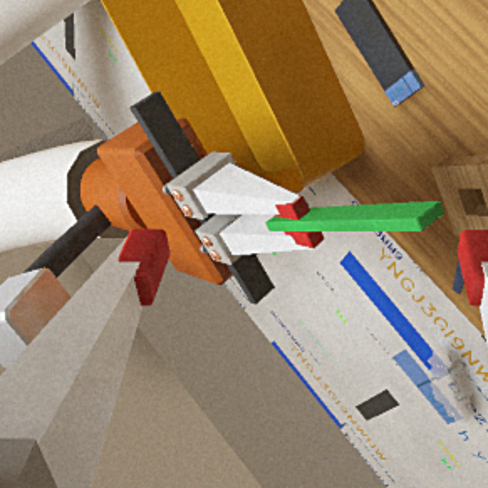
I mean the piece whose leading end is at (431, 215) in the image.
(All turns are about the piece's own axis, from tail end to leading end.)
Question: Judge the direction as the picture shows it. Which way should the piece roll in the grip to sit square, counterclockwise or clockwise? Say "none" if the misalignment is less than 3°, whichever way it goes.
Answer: Counterclockwise
